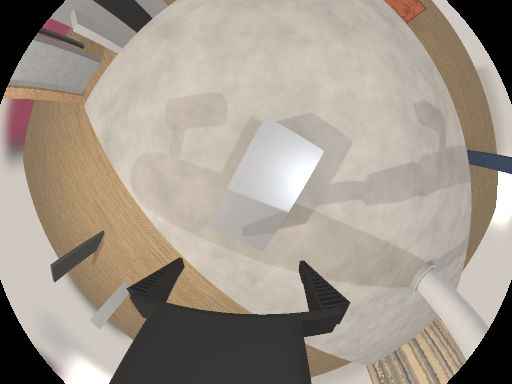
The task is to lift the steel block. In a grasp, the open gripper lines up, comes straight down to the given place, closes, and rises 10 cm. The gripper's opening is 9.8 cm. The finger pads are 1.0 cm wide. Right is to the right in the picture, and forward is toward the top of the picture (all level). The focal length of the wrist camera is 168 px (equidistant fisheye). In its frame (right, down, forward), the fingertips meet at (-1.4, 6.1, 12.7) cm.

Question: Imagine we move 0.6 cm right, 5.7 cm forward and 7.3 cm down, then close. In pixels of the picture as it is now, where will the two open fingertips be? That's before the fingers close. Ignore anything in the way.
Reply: (207, 182) and (295, 180)

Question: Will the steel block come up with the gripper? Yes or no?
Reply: No
